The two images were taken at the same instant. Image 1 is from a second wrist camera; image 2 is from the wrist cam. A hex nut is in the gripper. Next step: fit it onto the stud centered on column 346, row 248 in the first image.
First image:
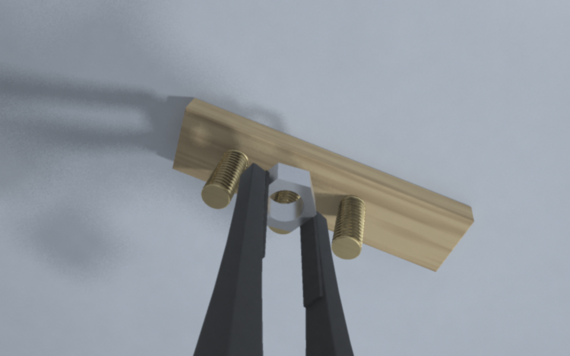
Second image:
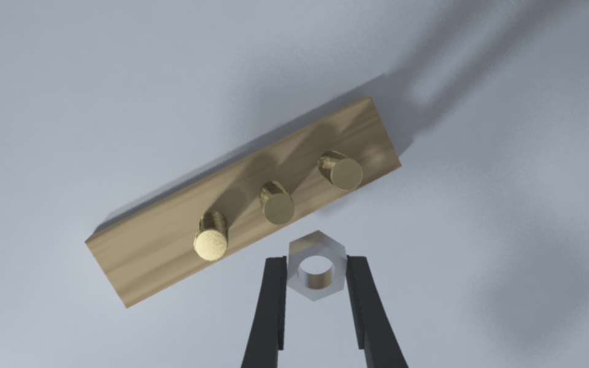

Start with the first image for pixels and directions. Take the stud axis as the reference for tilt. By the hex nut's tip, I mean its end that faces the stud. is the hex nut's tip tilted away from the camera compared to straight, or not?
yes

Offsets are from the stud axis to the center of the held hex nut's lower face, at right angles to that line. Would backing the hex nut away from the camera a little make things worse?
No

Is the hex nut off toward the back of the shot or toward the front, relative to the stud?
Toward the front

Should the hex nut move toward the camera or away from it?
away

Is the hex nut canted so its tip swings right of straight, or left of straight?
Left

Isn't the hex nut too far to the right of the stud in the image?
No

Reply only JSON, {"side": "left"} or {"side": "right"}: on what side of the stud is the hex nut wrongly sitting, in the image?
{"side": "left"}
